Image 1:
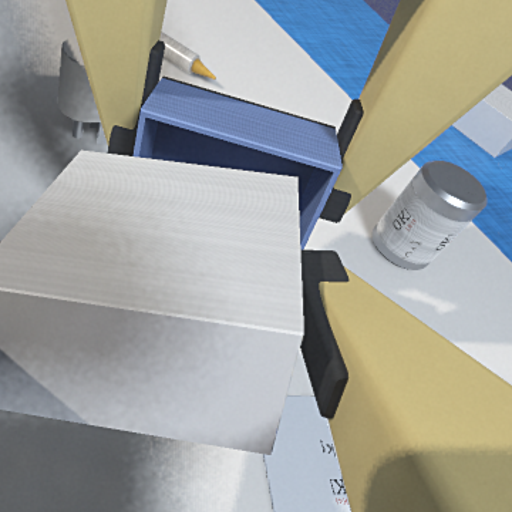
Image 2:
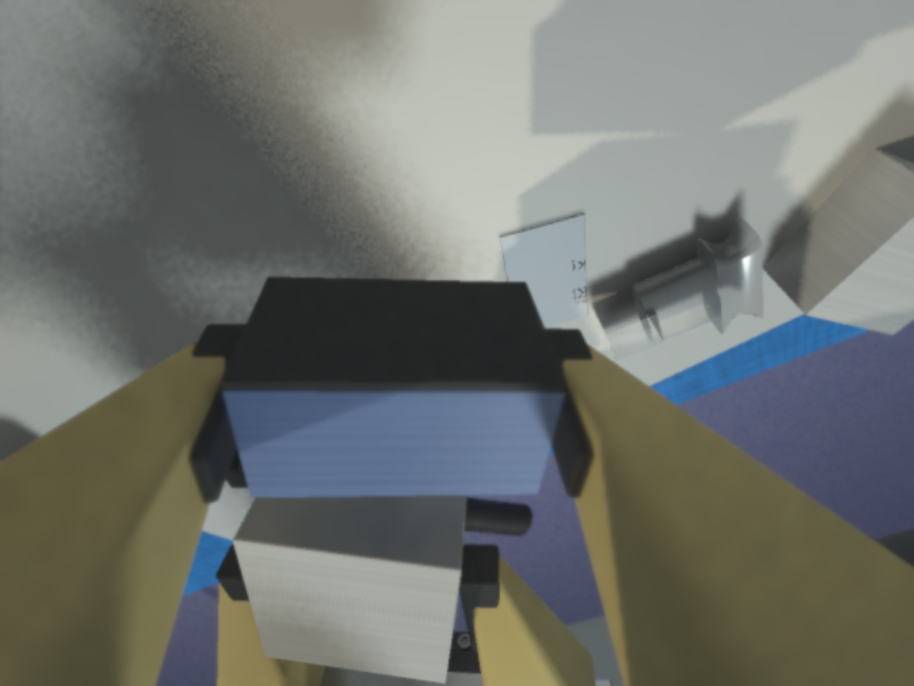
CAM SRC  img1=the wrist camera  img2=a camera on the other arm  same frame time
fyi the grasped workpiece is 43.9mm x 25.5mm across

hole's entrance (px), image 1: [224, 194]
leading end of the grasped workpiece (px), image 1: [184, 218]
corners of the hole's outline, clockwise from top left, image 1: [145, 117], [333, 172], [293, 260], [128, 213]
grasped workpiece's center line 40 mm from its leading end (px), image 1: [140, 346]
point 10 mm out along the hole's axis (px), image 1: [220, 214]
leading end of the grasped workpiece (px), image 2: [361, 500]
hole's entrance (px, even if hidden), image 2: [398, 433]
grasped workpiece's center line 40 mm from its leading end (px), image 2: [366, 604]
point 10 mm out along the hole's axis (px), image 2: [397, 468]
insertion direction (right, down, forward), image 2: [0.06, -0.80, -0.59]
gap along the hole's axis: 18 mm
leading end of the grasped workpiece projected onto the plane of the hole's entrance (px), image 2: [357, 439]
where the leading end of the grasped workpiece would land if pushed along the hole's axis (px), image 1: [196, 179]
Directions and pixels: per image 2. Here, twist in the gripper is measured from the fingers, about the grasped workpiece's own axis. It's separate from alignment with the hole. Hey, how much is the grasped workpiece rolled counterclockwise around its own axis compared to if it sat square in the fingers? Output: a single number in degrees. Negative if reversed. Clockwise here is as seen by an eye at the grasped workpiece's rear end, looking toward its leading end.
0.0
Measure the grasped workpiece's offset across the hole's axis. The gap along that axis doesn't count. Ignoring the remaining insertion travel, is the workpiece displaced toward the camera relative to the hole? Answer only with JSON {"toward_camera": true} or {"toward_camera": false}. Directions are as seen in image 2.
{"toward_camera": true}
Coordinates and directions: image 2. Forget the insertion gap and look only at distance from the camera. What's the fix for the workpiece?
Move it away from the camera.
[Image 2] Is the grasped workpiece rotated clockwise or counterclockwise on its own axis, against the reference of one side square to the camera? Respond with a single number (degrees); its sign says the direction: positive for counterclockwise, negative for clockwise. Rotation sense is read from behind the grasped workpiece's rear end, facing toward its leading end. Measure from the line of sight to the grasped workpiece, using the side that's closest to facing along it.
15.6
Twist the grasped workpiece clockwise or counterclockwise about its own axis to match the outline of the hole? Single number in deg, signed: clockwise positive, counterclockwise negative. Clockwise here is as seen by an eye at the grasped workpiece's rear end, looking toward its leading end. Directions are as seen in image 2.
9.8
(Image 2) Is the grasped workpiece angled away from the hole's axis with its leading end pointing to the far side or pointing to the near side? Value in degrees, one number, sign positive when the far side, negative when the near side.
2.4
